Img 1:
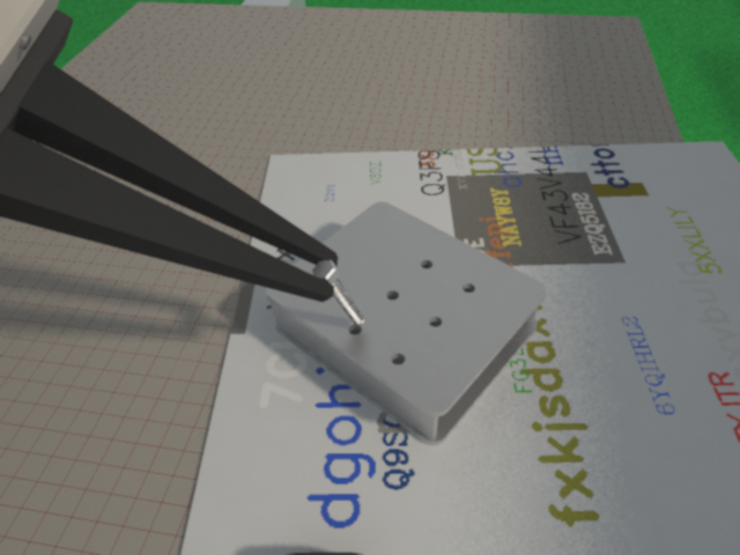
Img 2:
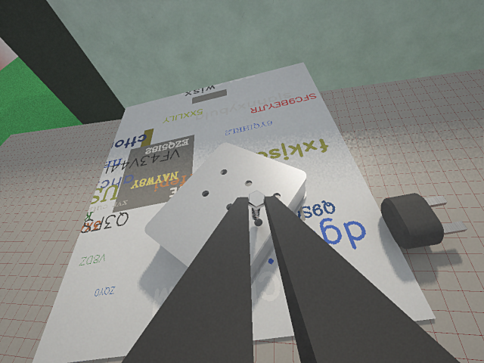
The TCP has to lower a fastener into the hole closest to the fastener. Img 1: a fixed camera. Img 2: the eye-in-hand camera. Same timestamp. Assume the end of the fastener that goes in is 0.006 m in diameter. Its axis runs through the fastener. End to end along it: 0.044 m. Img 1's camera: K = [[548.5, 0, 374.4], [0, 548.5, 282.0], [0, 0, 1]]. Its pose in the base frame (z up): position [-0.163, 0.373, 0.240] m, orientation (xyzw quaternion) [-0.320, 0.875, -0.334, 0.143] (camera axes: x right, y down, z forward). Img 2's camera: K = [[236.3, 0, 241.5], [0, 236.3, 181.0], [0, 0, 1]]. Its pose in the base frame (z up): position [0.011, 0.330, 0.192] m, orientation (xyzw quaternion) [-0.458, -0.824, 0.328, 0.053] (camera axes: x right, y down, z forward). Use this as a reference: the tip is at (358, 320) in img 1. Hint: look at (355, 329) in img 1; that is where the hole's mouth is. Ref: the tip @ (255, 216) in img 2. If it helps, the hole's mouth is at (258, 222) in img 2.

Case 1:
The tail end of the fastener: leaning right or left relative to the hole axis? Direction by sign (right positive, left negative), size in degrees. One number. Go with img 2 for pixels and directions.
5
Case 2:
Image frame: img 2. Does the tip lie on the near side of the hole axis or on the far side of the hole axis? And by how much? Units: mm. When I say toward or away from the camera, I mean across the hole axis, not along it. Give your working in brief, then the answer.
Img 2: tip at (255, 216), hole at (258, 222)
Img 1: tip at (358, 320), hole at (355, 329)
Let g be the gap along the axis, d the offset away from img 2's camera, and s the offset to the right in img 2
s ≈ -0.6 mm
In img 2 it looks 4.8 mm out along the axis: 0.47 g + 0.88 d = 4.8
In img 1 it looks 4.2 mm out along the axis: 0.61 g + 0.06 d - 0.79 s = 4.2
Solving: g = 5.9 mm, d = 2.3 mm
Answer: Far side, 2.3 mm
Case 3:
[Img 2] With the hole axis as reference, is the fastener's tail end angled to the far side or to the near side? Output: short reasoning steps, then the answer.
If it were straight, the fastener would be seen about 30° from end-on
It's seen about 13° from end-on
Its tail end leans 30 - 13 = 17° to the near side, so its tip points to the far side
Answer: Near side
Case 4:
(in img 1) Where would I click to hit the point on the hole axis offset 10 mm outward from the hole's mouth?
(353, 316)
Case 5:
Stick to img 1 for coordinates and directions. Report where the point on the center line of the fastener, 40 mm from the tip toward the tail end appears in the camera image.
(326, 274)
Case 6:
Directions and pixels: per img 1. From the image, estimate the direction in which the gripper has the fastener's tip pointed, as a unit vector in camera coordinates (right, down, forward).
[0.31, 0.53, 0.79]
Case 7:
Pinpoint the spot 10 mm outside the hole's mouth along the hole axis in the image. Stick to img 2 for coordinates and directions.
(256, 216)
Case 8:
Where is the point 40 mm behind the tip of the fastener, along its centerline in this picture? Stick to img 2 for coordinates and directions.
(256, 200)
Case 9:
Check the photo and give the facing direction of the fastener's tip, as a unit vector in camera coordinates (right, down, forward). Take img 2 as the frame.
[0.04, 0.37, 0.93]
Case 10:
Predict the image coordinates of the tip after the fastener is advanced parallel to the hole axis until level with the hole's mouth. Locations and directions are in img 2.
(256, 220)
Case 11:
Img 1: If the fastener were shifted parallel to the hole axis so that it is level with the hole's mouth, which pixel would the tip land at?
(359, 327)
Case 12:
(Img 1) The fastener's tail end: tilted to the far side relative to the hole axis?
No
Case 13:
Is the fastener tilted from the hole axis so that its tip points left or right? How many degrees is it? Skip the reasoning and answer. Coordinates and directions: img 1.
Right, 17°
